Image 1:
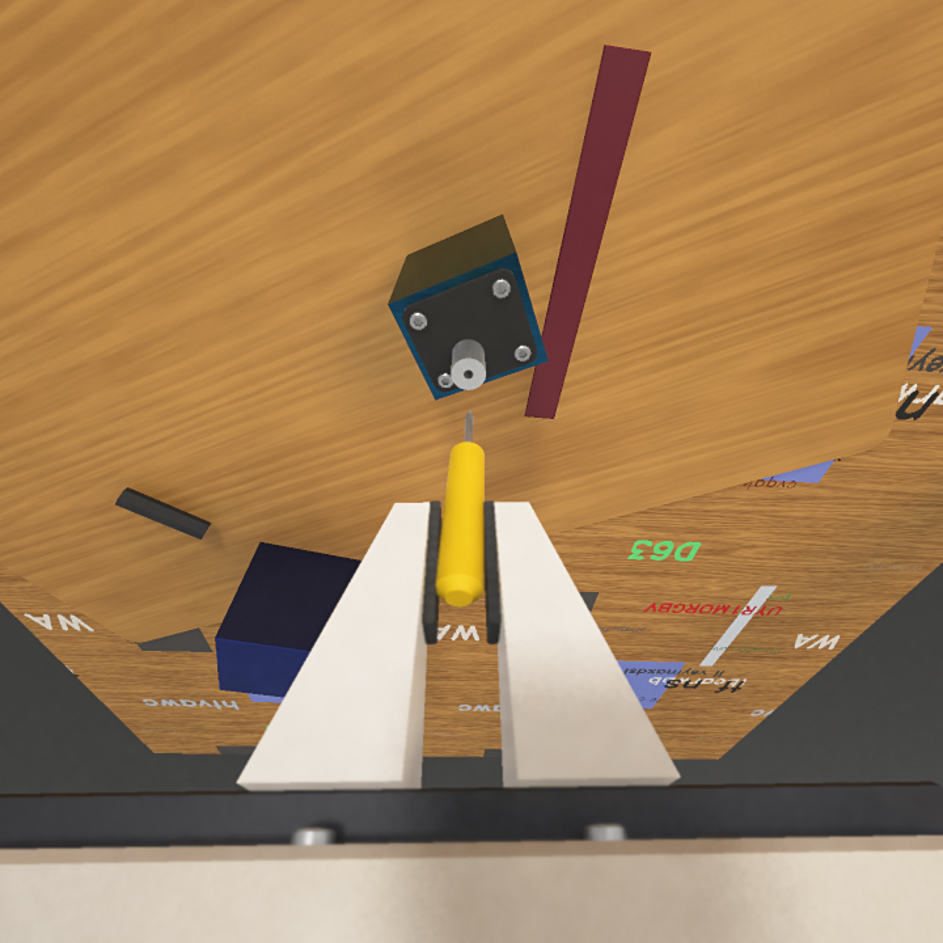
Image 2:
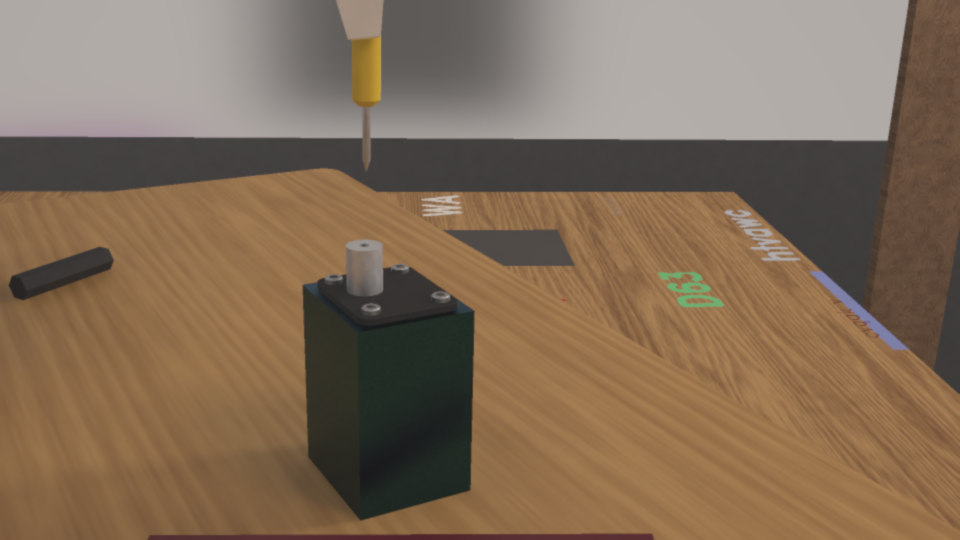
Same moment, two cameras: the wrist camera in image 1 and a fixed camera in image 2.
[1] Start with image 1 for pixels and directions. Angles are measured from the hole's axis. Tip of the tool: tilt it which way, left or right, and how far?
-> 2.3° to the left
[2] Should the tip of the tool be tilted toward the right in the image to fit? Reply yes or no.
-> no
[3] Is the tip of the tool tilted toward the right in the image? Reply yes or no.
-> yes
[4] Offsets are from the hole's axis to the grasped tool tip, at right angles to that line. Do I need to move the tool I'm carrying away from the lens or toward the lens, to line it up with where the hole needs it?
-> I need to move it away from the lens.
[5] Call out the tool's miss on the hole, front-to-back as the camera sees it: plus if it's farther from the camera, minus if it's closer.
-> -1.0 mm
